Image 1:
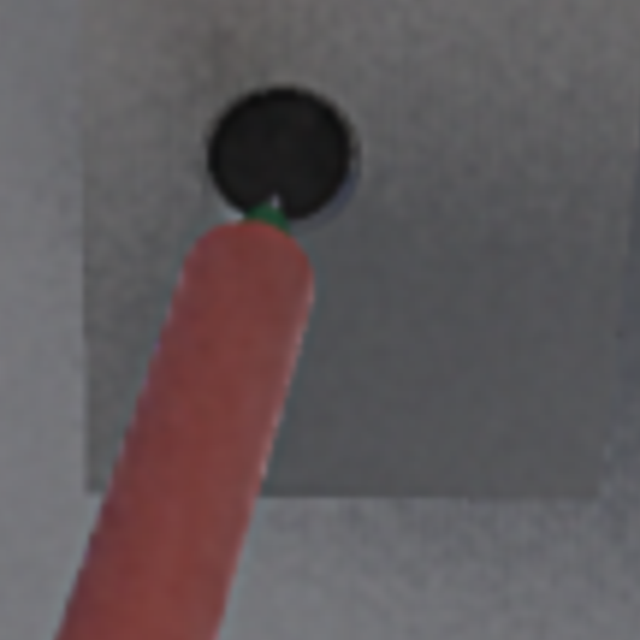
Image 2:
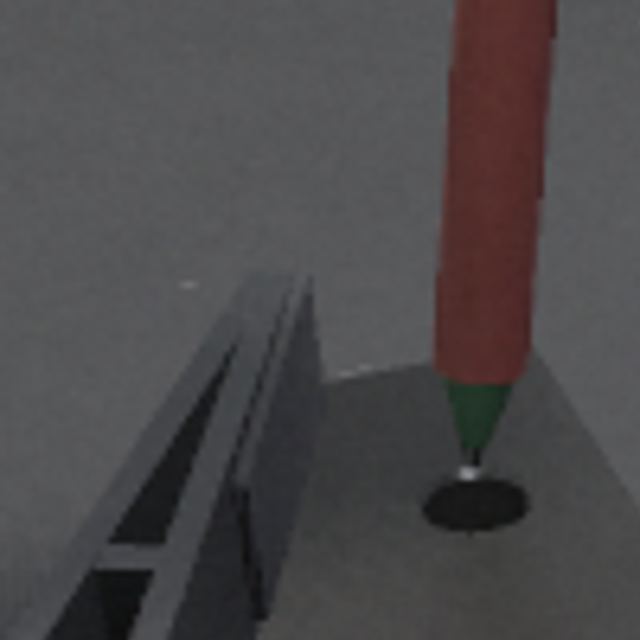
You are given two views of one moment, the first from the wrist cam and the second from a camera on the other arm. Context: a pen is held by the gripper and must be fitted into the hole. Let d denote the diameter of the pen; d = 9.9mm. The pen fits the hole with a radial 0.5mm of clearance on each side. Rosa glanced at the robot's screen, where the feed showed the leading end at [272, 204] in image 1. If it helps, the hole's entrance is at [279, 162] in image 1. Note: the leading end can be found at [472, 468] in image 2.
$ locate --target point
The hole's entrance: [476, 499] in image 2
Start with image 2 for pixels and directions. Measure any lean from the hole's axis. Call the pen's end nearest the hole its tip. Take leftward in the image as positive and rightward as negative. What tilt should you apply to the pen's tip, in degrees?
-7°
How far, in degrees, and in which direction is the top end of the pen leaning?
7° to the right
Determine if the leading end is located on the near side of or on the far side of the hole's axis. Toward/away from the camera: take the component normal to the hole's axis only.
far side
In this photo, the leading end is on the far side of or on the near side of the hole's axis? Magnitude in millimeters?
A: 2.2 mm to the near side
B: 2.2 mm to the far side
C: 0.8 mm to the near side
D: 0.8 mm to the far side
B
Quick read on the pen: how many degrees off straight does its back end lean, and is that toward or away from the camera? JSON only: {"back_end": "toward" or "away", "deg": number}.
{"back_end": "away", "deg": 2}
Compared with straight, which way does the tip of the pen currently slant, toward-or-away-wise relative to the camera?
Toward the camera
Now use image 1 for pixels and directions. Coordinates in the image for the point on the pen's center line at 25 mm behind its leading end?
[221, 367]
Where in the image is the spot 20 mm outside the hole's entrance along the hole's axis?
[276, 289]
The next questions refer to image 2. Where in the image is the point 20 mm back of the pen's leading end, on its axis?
[484, 297]
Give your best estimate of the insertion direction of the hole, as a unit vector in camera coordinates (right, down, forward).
[-0.01, 0.84, 0.54]
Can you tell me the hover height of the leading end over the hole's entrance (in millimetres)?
2.4
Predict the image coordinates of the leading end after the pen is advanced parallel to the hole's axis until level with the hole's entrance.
[473, 488]
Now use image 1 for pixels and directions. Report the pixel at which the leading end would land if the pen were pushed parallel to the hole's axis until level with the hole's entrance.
[273, 189]
